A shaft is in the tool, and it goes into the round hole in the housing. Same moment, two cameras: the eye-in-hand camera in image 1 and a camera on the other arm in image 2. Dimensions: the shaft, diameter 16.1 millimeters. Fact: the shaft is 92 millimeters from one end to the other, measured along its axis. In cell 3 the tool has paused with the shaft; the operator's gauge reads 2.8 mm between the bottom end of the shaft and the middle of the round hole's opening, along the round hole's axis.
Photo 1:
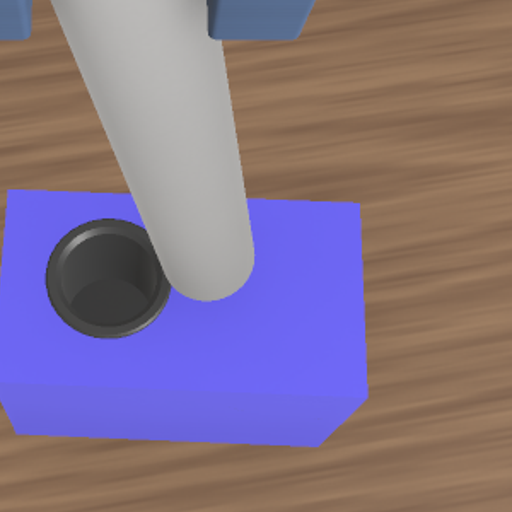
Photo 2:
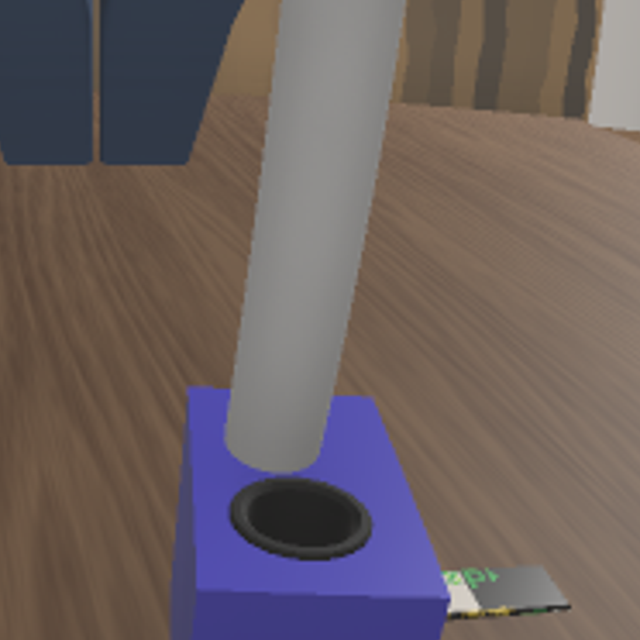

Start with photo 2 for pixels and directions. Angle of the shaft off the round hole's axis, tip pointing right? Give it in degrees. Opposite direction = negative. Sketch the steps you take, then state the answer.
Tip at (272, 441)
50 mm back along its center line: (320, 159)
If it were straight, that would be at (306, 140)
The difference has a component of 17.2 px right
At about 6.99 px/mm, that's 17.2 / 6.99 = 2.5 mm
Its top leans asin(2.5 / 50) = 3° that way, so its tip points left
Answer: -3

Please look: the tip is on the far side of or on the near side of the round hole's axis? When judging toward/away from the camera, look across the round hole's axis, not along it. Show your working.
Photo 2: tip at (272, 441), round hole at (301, 512)
Photo 1: tip at (208, 256), round hole at (108, 276)
Let g be the gap along the axis, d the offset away from photo 2's camera, and s the offset to the right in photo 2
s ≈ -6.2 mm
In photo 2 it looks 10.8 mm out along the axis: 0.85 g + 0.52 d + 0.01 s = 10.8
In photo 1 it looks 17.3 mm across the axis (right is positive): 0.97 d - 0.25 s = 17.3
Solving: g = 2.8 mm, d = 16.2 mm
Answer: far side

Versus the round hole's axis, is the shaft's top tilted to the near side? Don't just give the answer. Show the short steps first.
If it were straight, the shaft would be seen about 62° from end-on
It's seen about 52° from end-on
Its top leans 62 - 52 = 10° to the near side, so its tip points to the far side
Answer: yes
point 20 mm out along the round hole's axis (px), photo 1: (107, 232)
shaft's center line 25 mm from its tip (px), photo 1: (191, 200)
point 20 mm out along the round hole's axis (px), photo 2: (319, 393)
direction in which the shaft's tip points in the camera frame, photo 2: [-0.04, 0.81, 0.59]
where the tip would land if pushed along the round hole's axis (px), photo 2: (270, 456)
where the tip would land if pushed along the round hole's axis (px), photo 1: (206, 262)
